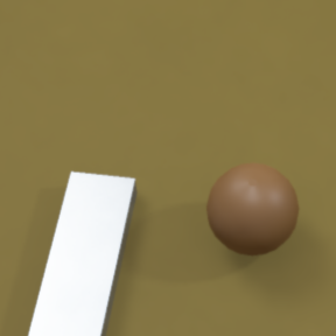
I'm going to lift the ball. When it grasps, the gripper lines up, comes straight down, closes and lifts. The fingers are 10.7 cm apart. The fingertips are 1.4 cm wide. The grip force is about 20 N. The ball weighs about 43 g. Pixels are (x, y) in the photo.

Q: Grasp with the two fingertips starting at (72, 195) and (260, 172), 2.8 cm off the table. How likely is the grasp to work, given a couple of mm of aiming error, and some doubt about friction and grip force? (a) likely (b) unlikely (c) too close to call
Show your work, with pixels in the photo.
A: Way in: a finger hits the ball at (263, 165).
Answer: b
